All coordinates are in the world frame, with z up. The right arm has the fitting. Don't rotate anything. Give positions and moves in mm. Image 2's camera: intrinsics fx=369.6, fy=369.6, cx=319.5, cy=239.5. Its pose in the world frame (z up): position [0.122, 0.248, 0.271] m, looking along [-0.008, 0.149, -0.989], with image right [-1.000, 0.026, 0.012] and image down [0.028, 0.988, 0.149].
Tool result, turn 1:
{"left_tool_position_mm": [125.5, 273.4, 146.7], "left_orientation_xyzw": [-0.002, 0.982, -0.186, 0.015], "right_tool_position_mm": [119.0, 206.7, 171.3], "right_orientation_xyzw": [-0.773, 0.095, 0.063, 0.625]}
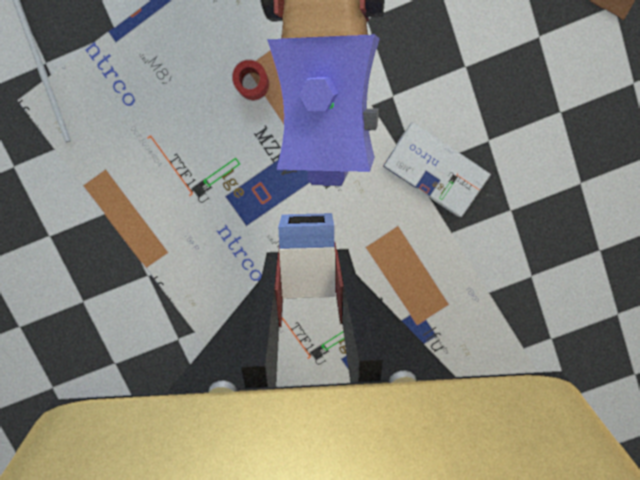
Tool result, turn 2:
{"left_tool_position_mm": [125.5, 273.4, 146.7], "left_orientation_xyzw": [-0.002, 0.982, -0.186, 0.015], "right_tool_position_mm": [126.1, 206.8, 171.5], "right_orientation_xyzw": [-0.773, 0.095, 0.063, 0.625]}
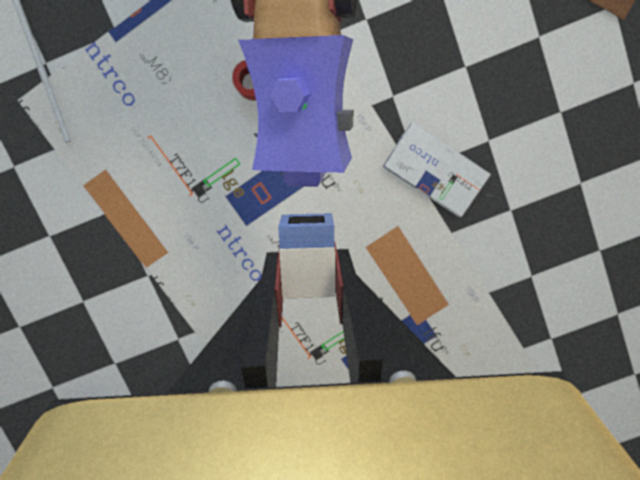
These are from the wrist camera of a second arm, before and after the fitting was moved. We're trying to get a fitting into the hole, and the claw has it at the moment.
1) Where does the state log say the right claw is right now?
[126.1, 206.8, 171.5]
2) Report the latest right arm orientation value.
[-0.773, 0.095, 0.063, 0.625]
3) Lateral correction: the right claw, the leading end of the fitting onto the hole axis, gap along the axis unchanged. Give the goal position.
[126.1, 206.8, 171.6]
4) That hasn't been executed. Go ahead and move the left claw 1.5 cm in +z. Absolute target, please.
[125.5, 273.4, 161.7]
